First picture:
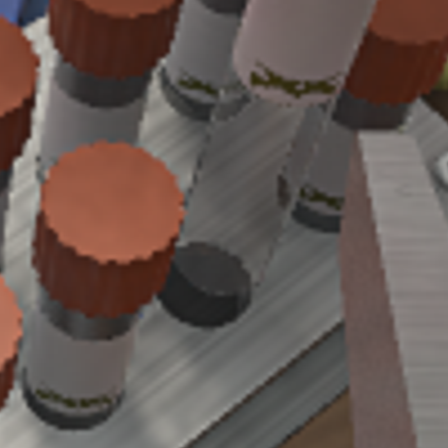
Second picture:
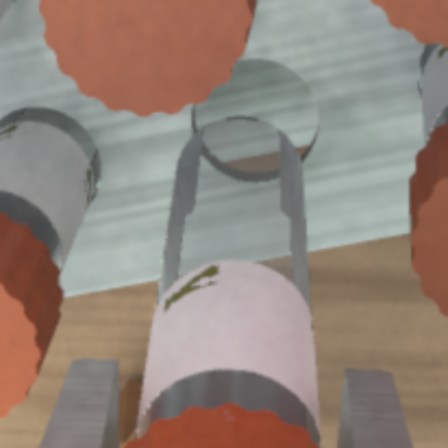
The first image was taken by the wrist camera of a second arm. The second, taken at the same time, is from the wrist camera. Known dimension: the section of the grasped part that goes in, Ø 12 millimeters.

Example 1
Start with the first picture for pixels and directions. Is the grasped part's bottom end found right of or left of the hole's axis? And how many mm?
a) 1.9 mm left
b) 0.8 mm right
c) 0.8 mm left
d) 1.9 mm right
b
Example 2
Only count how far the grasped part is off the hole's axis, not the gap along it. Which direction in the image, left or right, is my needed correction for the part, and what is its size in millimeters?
Left, 0.8 mm
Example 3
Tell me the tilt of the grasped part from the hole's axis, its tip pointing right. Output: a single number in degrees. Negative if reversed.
-1
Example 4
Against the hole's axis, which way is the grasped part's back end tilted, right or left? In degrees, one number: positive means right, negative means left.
1
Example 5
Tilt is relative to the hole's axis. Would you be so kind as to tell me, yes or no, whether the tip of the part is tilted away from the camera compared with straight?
No
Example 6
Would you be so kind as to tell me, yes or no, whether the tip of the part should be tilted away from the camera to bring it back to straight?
Yes
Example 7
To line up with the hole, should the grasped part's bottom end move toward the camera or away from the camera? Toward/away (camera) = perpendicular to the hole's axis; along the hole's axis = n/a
Away
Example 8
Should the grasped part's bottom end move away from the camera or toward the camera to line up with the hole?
Away
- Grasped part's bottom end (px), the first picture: (218, 258)
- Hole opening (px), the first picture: (203, 285)
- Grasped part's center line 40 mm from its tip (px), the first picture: (299, 35)
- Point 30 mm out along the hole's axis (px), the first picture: (247, 146)
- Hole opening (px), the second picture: (254, 121)
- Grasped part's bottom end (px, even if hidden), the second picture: (239, 175)
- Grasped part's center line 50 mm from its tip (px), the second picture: (228, 426)
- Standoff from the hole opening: 9.6 mm
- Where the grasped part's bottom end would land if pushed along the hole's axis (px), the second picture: (246, 139)
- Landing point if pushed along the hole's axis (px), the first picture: (205, 298)
